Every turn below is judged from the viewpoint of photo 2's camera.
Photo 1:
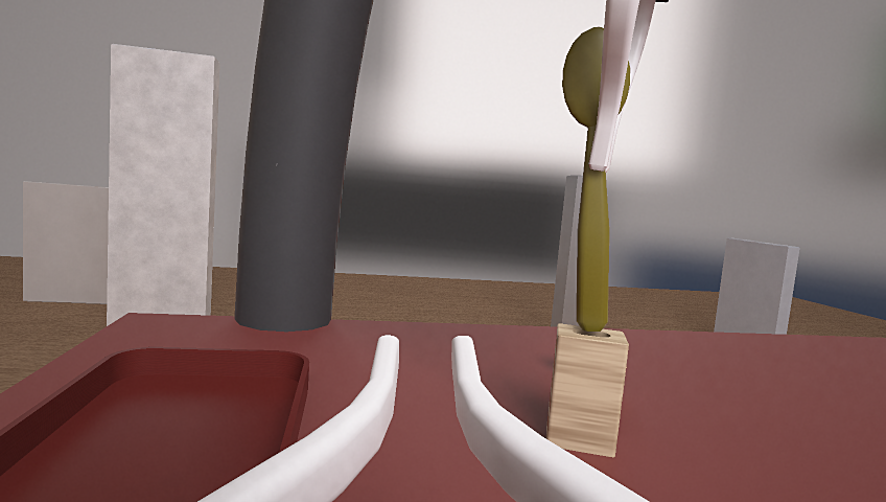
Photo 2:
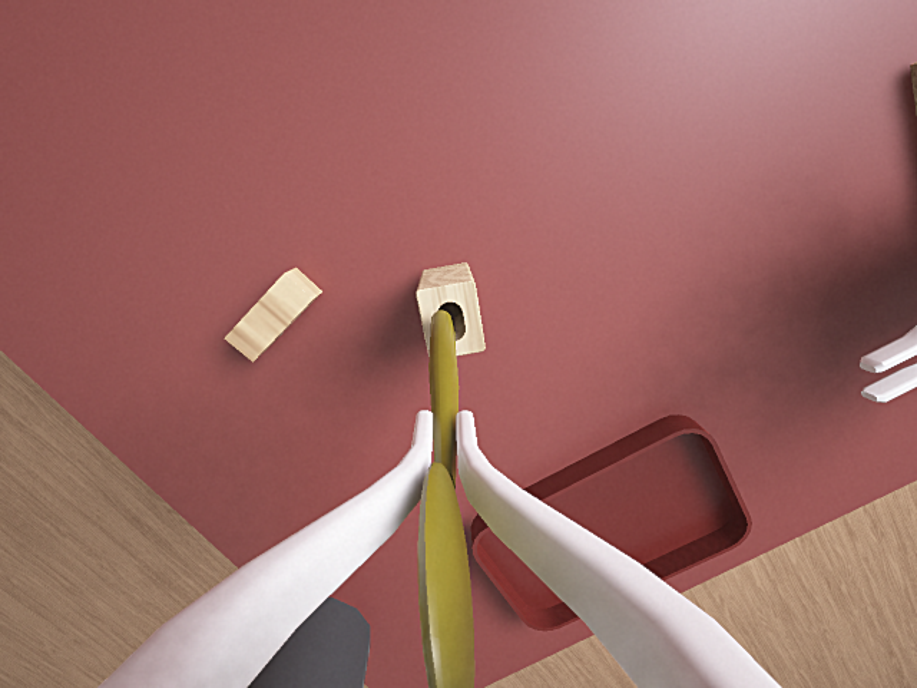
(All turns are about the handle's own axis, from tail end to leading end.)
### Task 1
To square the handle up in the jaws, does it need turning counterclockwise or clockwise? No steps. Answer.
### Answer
Clockwise

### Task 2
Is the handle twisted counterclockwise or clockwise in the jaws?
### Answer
Counterclockwise
